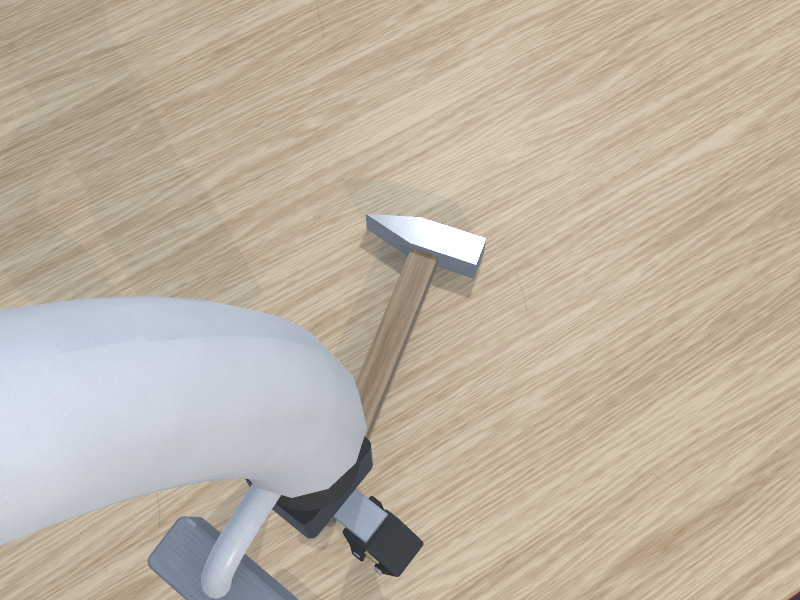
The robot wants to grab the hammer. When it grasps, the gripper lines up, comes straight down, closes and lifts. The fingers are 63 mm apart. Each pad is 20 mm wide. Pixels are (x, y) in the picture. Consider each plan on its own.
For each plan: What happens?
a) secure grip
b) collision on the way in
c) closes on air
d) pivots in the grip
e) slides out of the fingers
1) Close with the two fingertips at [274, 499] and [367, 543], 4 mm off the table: d
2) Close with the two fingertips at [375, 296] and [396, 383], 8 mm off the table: b
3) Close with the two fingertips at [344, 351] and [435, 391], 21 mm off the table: c
